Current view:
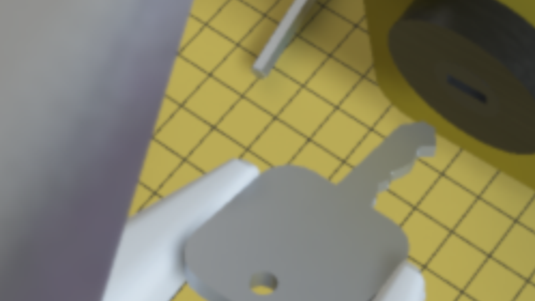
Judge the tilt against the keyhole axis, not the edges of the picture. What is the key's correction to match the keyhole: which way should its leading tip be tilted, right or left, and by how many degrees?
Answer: Left, 7 degrees
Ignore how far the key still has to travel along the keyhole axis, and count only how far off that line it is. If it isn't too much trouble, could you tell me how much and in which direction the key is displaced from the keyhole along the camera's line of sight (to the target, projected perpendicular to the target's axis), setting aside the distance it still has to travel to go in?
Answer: 5.7 mm toward the camera
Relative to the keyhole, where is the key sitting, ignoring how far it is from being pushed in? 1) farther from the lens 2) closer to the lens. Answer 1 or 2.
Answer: 2
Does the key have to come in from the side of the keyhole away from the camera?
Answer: No
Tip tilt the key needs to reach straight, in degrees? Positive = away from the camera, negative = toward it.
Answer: -17°
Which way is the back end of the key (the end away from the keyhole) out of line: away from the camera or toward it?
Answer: Toward it
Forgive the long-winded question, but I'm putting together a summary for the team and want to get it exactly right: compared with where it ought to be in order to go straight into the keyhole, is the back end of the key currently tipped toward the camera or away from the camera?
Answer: Toward
